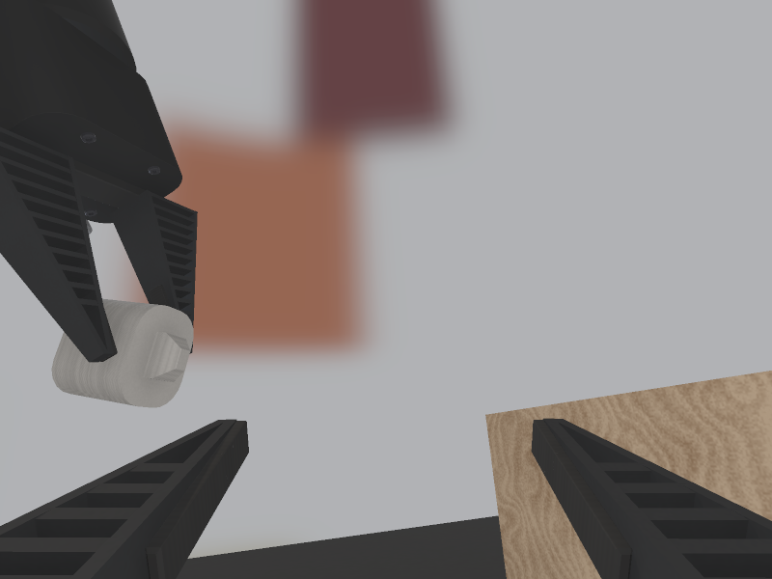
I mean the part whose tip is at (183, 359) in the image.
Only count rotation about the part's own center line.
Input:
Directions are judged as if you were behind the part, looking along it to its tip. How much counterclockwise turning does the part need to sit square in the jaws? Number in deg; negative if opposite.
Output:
-11
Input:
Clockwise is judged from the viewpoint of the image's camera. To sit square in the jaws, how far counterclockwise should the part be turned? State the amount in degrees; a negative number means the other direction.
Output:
11
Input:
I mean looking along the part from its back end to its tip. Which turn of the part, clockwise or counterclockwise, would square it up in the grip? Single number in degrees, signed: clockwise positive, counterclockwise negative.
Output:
11
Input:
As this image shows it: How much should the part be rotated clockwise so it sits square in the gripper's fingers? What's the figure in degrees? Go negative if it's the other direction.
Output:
-11
